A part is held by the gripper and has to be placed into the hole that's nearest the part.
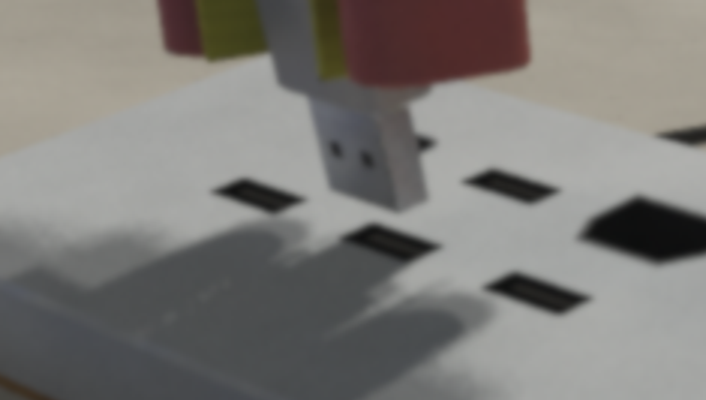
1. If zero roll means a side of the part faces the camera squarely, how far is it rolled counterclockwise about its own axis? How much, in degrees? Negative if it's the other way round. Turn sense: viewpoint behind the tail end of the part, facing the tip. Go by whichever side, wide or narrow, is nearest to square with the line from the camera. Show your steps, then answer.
Across its tip, its midline runs from (363, 203) to (395, 189)
Square to the camera, that would run from (358, 200) to (400, 192)
So it's rolled about 34° counterclockwise
Answer: +34

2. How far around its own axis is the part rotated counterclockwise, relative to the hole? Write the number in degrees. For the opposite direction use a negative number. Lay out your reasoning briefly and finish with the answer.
Across its tip, its midline runs from (363, 203) to (395, 189)
Matched to the hole, that would run from (363, 203) to (395, 189)
So it's rolled about 0°
Answer: 0
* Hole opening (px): (390, 242)
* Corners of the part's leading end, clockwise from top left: (328, 192), (361, 177), (431, 200), (398, 216)
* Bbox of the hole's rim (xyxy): [335, 220, 447, 264]
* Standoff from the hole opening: 5.4 mm
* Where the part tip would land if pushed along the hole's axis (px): (389, 241)
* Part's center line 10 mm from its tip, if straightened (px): (359, 109)
